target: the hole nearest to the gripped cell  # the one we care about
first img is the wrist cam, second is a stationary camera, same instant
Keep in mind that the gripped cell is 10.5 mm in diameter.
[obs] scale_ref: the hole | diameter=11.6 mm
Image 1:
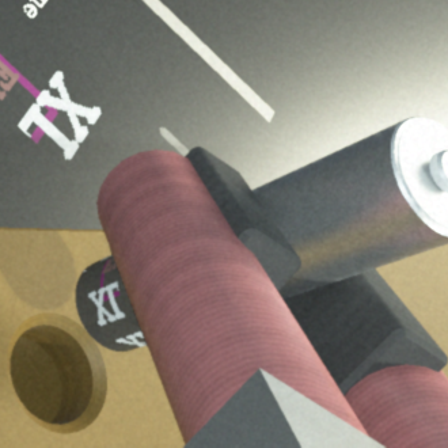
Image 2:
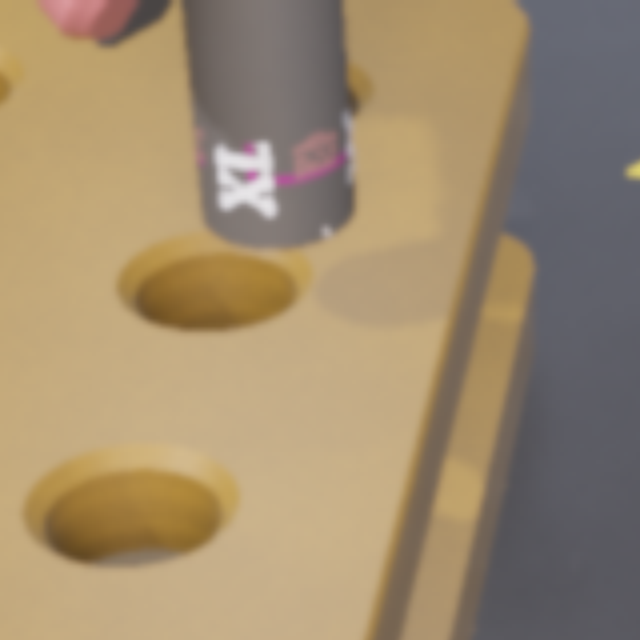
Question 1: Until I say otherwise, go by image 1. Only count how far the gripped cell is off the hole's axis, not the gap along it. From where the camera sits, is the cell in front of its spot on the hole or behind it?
behind

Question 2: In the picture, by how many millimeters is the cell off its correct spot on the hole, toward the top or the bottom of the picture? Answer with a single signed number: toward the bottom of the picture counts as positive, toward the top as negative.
-4.8 mm

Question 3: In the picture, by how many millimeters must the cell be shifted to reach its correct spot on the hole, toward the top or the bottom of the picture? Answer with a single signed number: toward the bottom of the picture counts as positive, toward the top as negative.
+4.8 mm

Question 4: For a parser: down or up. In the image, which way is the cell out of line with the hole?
up
